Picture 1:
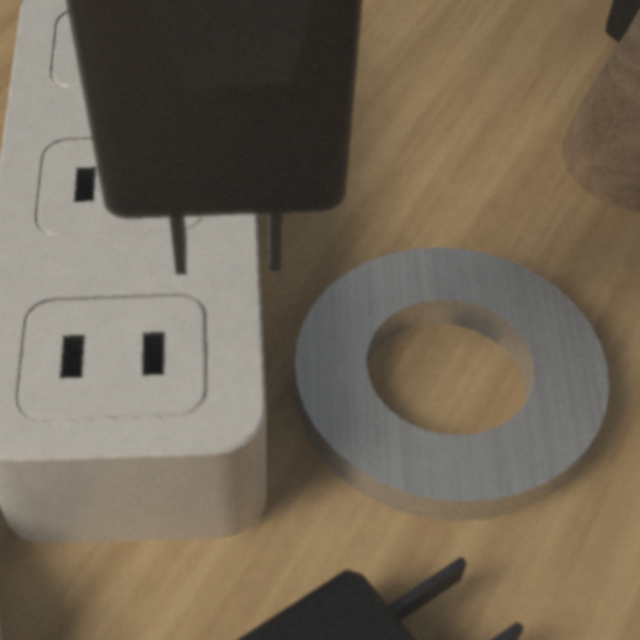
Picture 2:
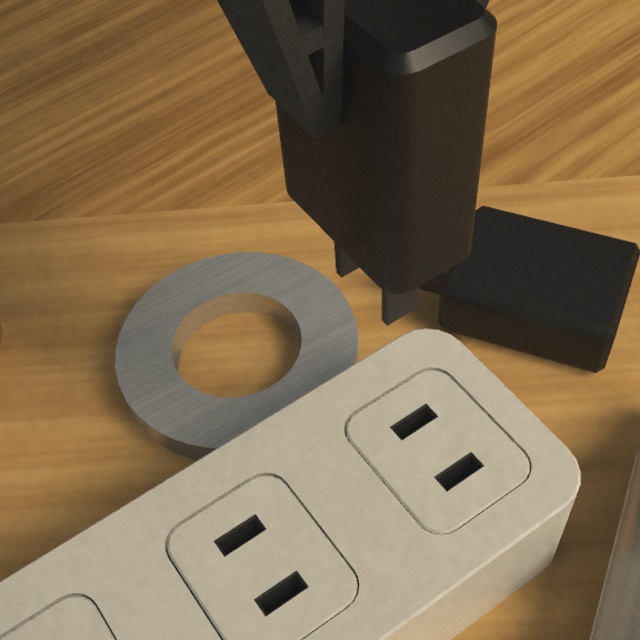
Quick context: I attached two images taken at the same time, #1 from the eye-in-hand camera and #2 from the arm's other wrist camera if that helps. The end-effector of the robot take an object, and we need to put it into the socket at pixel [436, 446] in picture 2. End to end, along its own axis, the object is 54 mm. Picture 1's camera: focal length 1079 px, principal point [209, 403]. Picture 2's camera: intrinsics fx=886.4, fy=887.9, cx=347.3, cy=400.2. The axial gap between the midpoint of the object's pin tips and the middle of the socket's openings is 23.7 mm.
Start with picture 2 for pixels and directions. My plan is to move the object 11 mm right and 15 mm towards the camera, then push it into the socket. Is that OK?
Yes. It's already straight, so go ahead.
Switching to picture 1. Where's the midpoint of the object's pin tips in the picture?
[227, 256]
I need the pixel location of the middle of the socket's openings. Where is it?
[113, 354]
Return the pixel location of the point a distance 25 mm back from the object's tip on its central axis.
[221, 118]
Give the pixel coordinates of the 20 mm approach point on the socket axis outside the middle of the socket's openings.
[95, 272]
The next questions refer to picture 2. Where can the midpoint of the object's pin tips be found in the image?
[376, 291]
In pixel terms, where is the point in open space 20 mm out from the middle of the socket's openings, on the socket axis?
[440, 382]
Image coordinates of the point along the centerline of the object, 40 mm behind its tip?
[374, 84]
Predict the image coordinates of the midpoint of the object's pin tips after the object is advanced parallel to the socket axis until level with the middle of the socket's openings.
[379, 373]
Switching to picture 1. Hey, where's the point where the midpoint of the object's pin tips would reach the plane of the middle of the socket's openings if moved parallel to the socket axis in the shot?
[232, 357]
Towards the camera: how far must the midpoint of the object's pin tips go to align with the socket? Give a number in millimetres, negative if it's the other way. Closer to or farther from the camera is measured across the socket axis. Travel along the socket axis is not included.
-3
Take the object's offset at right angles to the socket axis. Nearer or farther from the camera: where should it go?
farther
